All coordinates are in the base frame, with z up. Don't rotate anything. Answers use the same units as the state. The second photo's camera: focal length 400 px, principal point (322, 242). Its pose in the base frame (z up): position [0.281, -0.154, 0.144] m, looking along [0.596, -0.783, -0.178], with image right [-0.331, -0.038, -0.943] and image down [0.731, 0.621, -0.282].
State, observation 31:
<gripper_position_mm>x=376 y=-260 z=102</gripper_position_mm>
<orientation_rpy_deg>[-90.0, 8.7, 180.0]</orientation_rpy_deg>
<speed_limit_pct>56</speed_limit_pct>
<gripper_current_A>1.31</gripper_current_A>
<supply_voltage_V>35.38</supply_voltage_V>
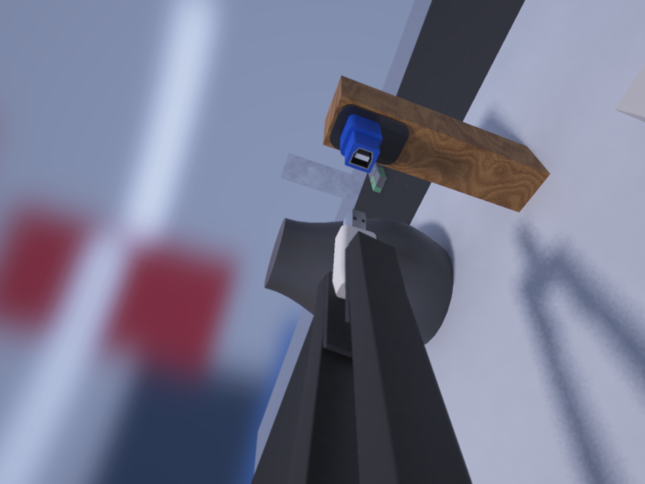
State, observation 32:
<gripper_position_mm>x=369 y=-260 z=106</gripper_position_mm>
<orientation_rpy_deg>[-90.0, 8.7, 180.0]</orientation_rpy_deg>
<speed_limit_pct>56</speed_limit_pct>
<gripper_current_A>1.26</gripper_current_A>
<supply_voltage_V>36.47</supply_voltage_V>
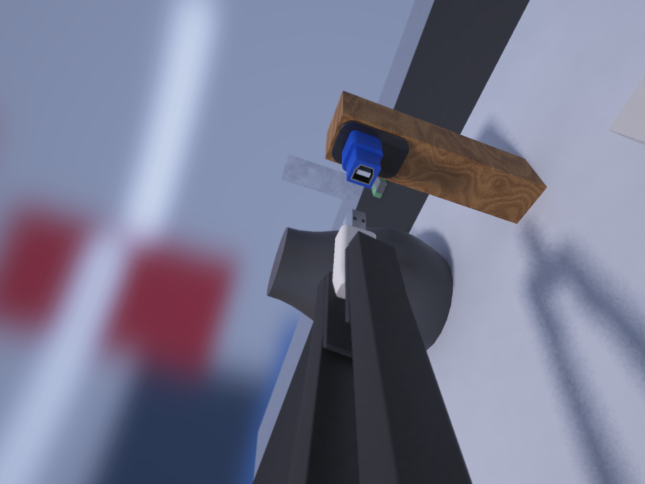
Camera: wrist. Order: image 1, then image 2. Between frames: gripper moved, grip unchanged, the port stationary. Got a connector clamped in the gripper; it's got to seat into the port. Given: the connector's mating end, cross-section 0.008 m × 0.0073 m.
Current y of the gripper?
-260 mm

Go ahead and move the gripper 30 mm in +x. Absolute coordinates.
x=399 y=-260 z=106

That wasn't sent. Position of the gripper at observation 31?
x=376 y=-260 z=102
